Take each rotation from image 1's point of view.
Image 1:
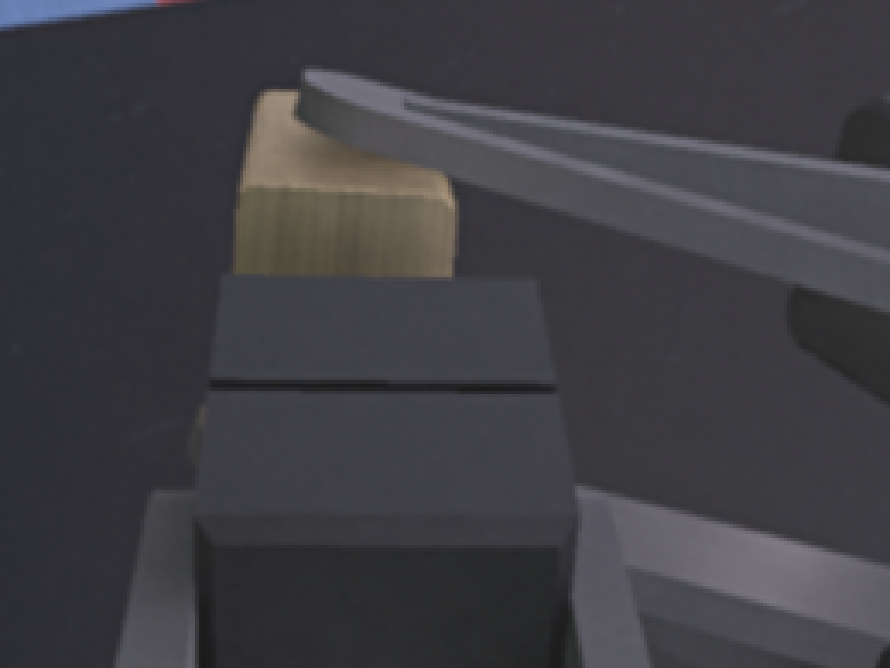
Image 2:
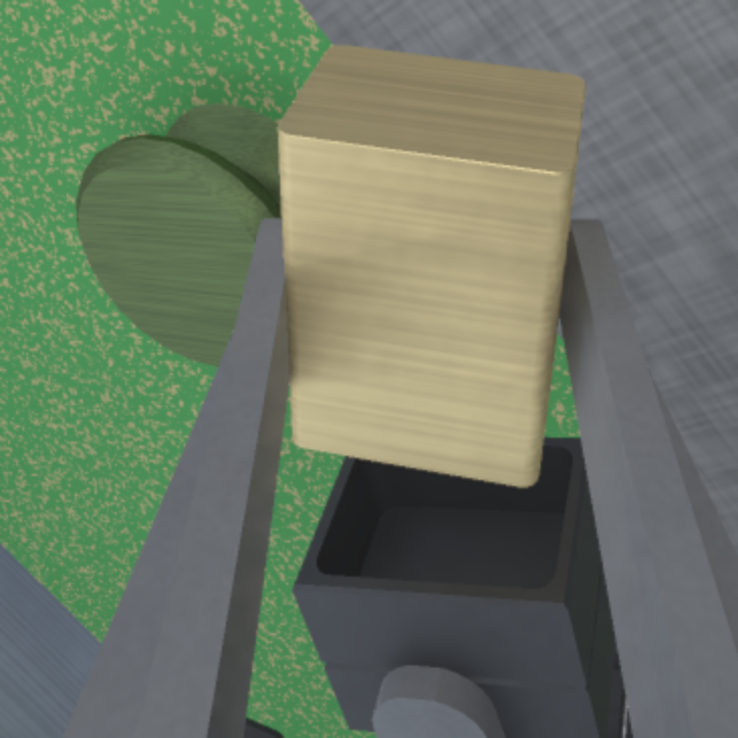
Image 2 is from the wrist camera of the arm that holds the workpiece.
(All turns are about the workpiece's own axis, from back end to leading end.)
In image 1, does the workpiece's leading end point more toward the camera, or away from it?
toward
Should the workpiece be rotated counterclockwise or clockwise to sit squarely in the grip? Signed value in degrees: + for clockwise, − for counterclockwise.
+13
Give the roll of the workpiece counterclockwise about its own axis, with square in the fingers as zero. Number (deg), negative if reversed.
+13
